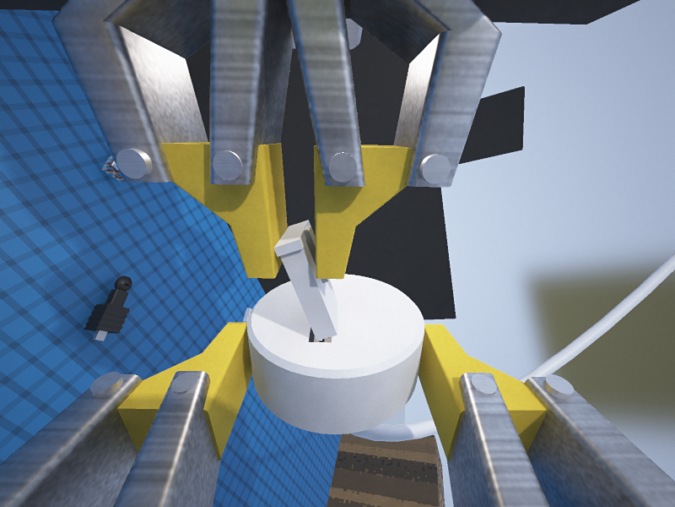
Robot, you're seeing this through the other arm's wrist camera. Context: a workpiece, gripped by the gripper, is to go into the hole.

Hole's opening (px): (321, 322)
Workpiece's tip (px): (328, 319)
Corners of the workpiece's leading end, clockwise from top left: (321, 306), (337, 301), (337, 335), (317, 341)
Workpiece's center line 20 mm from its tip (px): (300, 250)
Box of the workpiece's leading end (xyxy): [317, 301, 337, 341]
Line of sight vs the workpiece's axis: 59°
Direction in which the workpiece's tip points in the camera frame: [0.31, 0.89, 0.33]
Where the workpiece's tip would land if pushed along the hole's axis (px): (328, 322)
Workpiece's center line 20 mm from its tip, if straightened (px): (328, 246)
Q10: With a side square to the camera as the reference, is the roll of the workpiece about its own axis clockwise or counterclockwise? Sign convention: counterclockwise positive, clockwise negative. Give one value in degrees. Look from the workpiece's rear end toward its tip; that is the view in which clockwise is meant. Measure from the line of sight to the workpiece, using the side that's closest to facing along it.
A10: -14
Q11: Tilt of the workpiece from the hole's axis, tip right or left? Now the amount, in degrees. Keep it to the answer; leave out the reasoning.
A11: Right, 19°
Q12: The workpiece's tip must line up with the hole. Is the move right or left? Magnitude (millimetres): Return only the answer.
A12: Left, 2 mm
